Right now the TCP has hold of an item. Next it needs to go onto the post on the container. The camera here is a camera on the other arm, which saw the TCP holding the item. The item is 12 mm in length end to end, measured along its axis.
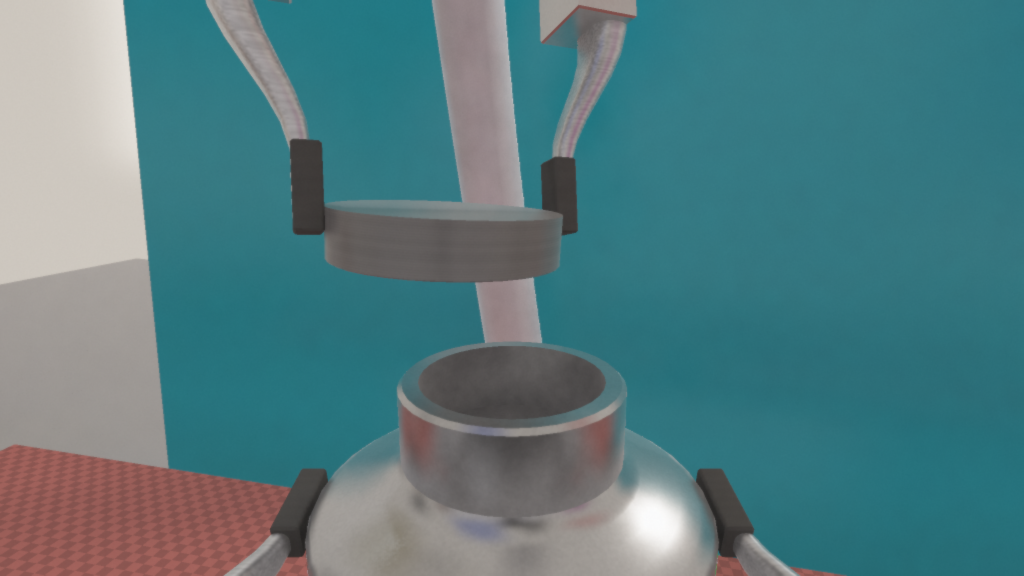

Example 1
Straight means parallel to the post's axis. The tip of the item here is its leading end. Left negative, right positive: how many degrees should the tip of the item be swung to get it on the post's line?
3.1°

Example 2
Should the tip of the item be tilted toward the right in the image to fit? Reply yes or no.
yes

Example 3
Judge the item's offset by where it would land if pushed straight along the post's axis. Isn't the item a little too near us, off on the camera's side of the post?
No

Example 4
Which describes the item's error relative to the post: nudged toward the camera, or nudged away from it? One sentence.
It's nudged away from the camera.

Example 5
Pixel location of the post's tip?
[512, 376]

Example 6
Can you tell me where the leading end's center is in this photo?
[445, 258]

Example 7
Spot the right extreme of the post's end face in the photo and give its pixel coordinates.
[618, 373]

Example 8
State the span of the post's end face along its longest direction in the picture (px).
220

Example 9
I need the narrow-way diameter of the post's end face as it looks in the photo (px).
87

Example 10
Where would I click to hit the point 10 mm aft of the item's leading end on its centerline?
[446, 217]

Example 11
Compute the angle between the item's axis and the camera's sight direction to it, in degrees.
80.5

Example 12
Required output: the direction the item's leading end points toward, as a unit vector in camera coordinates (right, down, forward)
[-0.05, 0.98, 0.21]

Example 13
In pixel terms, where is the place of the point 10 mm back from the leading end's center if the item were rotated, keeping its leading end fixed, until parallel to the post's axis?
[444, 217]

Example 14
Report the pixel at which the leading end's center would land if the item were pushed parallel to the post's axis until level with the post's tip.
[448, 353]

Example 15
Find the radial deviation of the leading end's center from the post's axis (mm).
21.8
